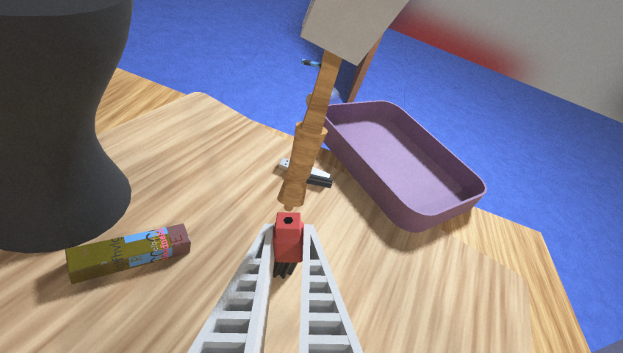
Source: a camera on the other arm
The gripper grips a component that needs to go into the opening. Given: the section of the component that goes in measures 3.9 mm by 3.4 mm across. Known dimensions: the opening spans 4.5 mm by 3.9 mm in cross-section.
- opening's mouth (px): (288, 220)
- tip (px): (288, 208)
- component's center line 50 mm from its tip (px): (318, 103)
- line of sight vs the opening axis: 40.6°
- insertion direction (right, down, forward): [-0.02, 0.73, 0.68]
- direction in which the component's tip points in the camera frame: [-0.24, 0.73, 0.64]
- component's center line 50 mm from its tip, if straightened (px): (283, 101)
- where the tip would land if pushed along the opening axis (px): (288, 220)
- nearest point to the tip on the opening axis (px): (287, 208)

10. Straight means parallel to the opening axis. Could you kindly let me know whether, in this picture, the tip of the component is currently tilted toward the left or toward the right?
The tip is tilted toward the left.

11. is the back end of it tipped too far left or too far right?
right

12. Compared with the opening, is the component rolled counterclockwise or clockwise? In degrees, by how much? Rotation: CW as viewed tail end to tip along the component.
Can't tell exactly from this view: probably between 16.0° clockwise and 18.0° counterclockwise. A closer look or another angle would help.
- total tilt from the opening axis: 13.1°
